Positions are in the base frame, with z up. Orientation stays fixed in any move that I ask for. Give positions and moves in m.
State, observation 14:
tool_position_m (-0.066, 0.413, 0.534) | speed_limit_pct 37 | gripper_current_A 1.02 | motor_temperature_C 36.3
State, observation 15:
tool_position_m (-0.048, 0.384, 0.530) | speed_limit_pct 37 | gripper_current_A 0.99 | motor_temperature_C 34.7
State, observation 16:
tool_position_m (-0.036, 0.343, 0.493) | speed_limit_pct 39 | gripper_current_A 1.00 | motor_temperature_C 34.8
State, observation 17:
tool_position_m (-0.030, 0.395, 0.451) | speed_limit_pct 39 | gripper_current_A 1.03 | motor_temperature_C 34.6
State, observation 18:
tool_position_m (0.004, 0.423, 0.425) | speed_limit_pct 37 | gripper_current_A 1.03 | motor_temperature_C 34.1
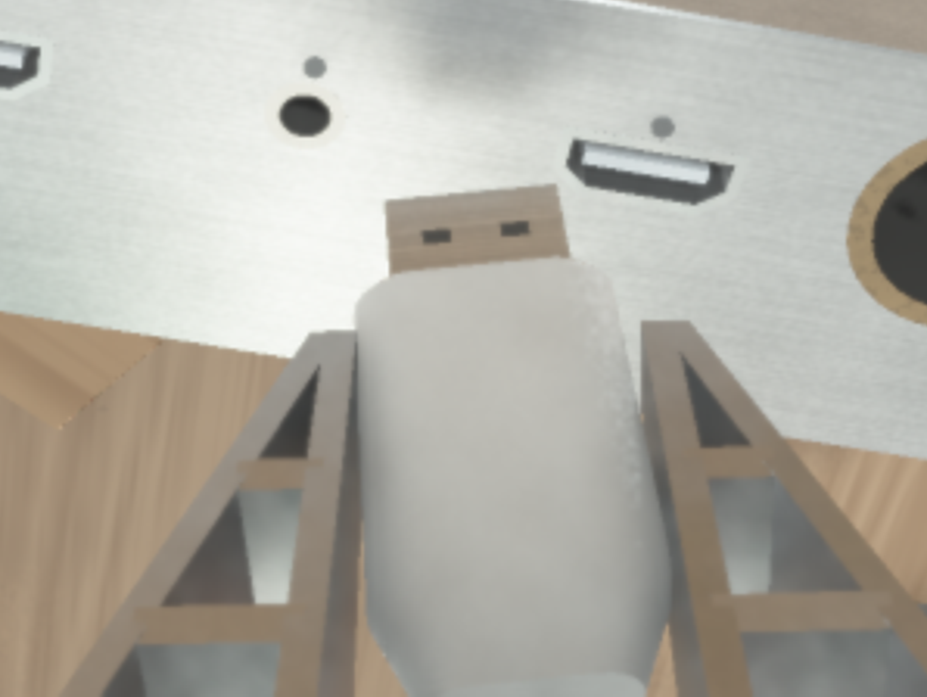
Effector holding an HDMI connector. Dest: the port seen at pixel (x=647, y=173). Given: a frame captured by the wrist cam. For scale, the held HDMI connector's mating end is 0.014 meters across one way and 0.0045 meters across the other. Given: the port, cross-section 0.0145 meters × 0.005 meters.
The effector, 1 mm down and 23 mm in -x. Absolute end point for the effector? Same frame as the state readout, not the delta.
(-0.019, 0.423, 0.424)
